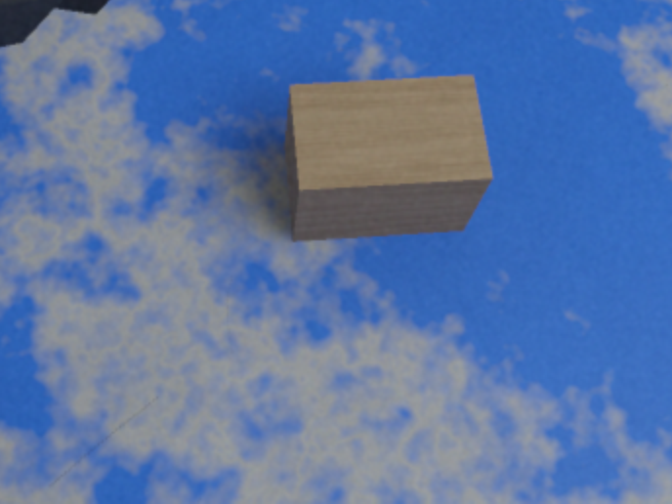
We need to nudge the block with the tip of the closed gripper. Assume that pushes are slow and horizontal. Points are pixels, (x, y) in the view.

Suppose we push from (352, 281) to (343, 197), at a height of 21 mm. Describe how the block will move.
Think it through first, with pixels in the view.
In the view, it goes mostly up.
The center of mass is at (380, 160). Projected to the push's height, it's at (376, 171).
The push's line passes left of the center of mass.
Pushing up, left of the center of mass, turns it clockwise.
Answer: It slides, and turns clockwise by about 20° (seen from above).
